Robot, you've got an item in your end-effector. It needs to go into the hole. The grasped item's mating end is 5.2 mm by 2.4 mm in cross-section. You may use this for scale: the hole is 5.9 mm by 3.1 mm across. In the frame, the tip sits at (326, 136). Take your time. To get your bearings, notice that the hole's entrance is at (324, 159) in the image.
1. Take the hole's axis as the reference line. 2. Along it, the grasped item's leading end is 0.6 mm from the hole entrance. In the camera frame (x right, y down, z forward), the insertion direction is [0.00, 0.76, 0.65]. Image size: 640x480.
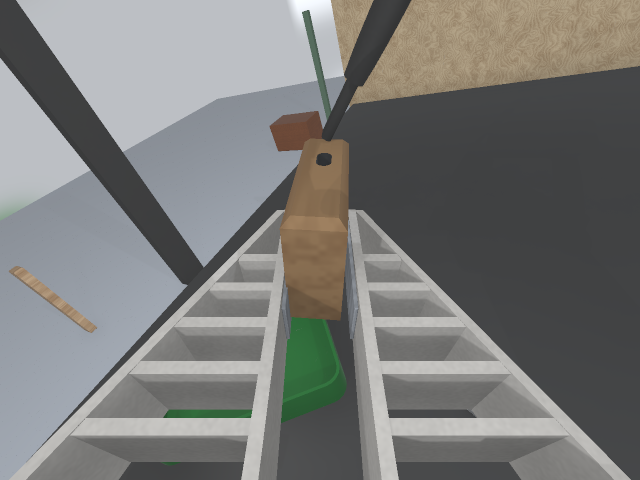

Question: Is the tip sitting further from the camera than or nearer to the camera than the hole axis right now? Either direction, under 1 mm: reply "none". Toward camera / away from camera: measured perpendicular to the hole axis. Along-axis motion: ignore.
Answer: Further
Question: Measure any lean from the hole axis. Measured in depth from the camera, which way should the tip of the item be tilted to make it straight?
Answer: Toward the camera
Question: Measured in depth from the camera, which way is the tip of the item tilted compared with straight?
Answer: Away from the camera
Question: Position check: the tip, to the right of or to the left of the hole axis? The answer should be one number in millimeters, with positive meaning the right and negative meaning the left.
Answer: 0.4
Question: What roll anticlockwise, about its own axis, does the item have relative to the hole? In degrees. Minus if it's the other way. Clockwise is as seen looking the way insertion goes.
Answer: 1
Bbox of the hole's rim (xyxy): [315, 152, 331, 165]
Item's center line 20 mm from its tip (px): (372, 41)
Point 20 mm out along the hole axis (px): (325, 41)
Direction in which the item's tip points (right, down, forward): [-0.41, 0.66, 0.63]
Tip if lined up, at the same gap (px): (324, 156)
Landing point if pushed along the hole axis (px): (326, 138)
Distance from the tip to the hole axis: 10.4 mm
